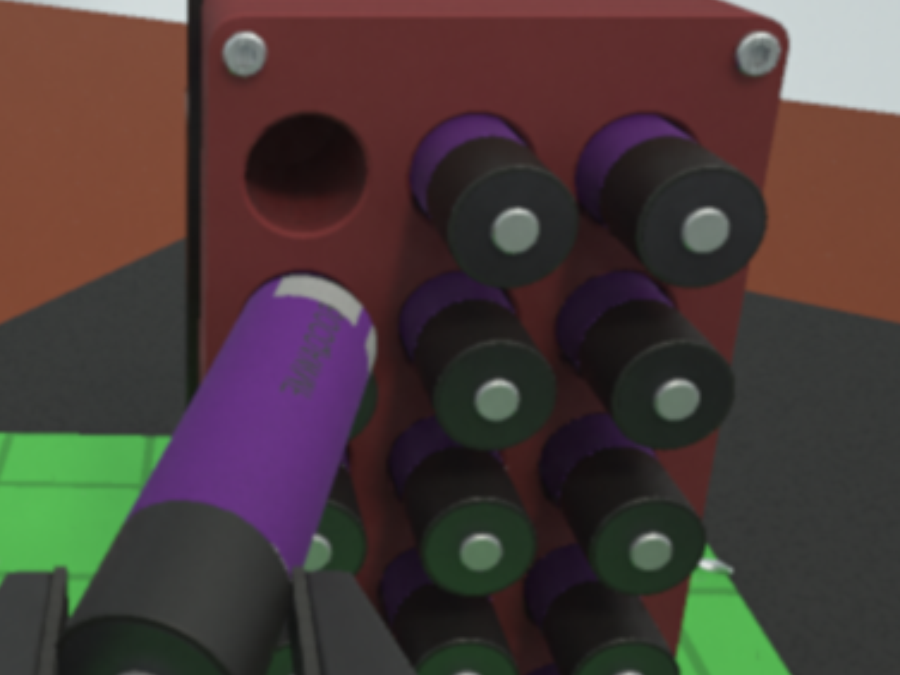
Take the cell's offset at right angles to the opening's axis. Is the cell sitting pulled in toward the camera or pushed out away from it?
Pushed out away from the camera, 8.6 mm.
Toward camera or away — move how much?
8.6 mm toward the camera.
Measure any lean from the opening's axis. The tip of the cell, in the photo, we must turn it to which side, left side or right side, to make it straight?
left
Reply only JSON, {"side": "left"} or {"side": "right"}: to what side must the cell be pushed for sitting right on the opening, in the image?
{"side": "right"}
